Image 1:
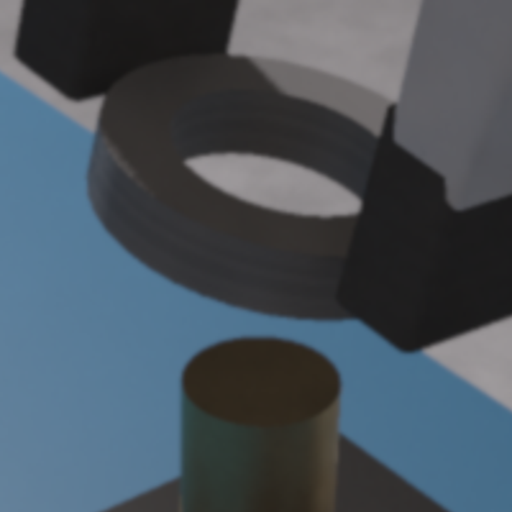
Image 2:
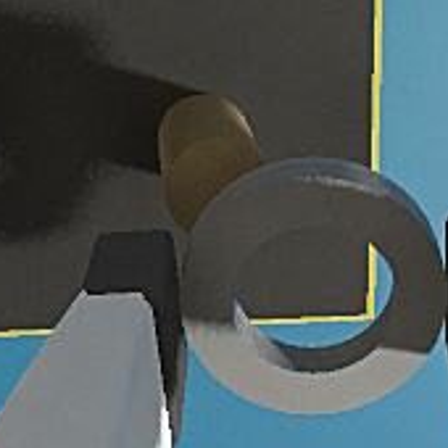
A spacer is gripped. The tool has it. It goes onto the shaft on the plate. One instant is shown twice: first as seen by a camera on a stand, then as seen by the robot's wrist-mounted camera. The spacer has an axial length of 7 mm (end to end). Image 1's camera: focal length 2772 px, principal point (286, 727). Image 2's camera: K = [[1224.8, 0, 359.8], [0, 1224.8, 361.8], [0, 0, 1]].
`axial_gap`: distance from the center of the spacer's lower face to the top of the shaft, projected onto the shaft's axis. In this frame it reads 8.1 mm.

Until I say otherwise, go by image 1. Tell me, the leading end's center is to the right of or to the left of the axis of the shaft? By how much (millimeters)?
0 mm
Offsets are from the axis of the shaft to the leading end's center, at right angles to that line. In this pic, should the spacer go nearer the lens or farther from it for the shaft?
Nearer
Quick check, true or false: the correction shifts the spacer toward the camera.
True
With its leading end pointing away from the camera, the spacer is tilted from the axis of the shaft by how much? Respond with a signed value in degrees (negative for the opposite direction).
0
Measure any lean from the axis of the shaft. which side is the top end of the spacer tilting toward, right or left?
right
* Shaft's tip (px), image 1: (261, 380)
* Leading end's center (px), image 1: (269, 216)
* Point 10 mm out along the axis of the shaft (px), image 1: (264, 288)
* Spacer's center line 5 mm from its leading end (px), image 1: (280, 170)
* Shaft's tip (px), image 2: (219, 191)
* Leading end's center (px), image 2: (313, 277)
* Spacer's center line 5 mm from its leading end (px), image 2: (314, 295)
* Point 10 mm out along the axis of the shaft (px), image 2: (224, 210)
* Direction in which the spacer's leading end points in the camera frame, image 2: [-0.06, -0.52, 0.85]
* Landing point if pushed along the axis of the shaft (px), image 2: (304, 259)
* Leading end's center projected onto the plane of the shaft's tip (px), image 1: (266, 288)
